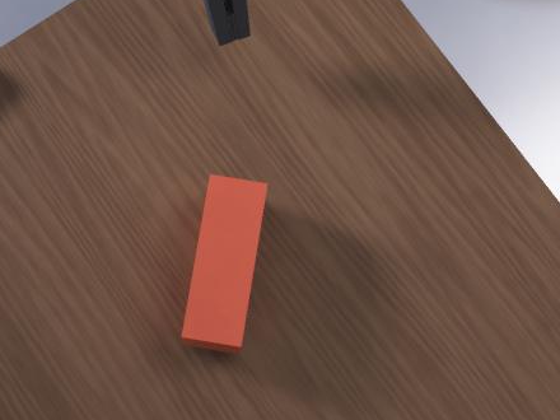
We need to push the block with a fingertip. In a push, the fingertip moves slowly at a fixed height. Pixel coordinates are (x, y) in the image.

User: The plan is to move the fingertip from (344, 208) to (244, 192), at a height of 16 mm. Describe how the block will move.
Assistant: It slides, and turns counterclockwise by about 25° (seen from above).
